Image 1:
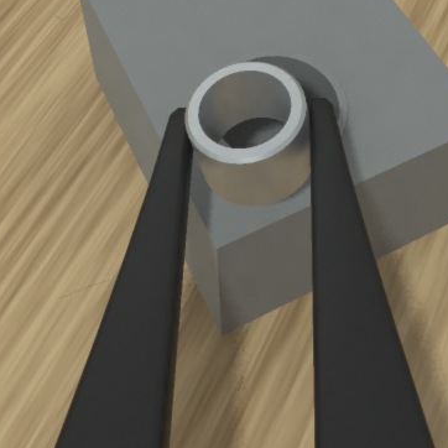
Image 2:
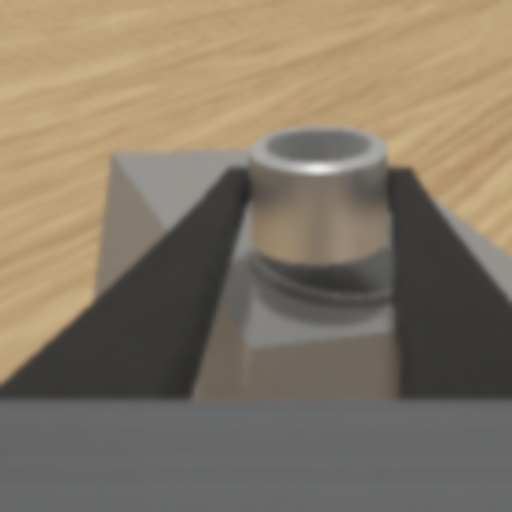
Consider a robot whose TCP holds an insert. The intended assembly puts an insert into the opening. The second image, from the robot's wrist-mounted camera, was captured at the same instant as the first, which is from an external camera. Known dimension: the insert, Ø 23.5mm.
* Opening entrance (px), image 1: (275, 106)
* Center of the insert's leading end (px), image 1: (258, 154)
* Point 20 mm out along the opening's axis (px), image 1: (277, 52)
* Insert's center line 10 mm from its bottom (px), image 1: (249, 126)
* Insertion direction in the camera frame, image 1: [0.00, 0.67, 0.74]
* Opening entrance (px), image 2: (331, 257)
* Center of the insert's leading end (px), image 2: (319, 235)
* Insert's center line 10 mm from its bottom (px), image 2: (319, 180)
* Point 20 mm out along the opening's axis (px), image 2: (348, 160)
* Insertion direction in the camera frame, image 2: [-0.17, 0.97, 0.18]
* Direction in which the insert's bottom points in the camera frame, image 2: [0.00, 0.98, 0.18]
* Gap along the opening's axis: 13 mm
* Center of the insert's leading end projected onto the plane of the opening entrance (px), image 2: (307, 304)
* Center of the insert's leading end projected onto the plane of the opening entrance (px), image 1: (257, 186)
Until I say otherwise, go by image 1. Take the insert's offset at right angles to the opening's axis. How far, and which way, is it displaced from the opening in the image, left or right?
3 mm left
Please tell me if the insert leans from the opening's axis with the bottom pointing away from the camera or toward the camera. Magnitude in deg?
1° toward
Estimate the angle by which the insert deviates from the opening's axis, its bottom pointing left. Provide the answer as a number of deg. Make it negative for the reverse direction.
-10
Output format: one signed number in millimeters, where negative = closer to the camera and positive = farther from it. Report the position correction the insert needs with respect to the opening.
21
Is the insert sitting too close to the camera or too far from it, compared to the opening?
Too close
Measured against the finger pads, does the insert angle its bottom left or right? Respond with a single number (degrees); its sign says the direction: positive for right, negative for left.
0
